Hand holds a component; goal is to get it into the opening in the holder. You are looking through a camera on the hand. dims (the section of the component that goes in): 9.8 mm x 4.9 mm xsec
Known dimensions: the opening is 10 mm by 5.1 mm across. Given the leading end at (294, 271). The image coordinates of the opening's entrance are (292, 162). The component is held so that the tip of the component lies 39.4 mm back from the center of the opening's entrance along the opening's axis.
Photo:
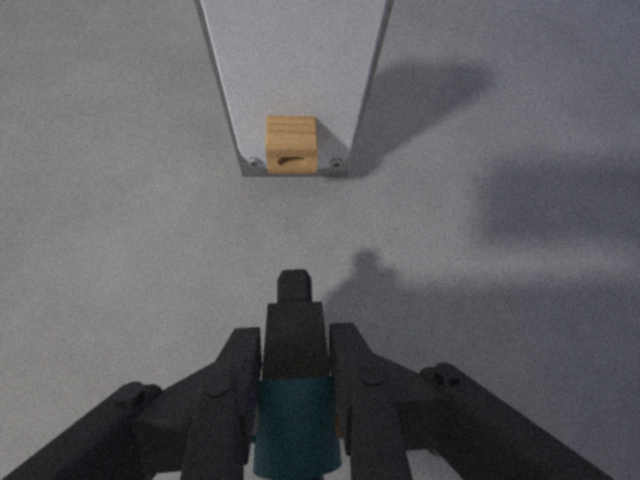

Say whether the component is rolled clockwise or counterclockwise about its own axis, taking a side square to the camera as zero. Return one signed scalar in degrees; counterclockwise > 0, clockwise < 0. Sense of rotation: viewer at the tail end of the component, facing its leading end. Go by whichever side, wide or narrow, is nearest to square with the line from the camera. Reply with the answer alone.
0
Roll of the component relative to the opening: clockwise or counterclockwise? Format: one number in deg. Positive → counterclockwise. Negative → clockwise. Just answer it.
0
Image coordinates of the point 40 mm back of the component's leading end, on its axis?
(297, 437)
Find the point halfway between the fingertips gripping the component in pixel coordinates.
(295, 345)
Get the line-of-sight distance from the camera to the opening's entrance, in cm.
10.3 cm
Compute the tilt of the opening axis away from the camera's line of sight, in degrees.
50 deg
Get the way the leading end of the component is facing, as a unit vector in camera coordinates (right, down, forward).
[-0.06, -0.91, 0.42]
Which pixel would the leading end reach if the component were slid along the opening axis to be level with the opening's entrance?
(292, 162)
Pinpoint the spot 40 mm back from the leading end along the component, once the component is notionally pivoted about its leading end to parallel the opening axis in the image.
(297, 437)
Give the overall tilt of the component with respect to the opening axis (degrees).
0 deg
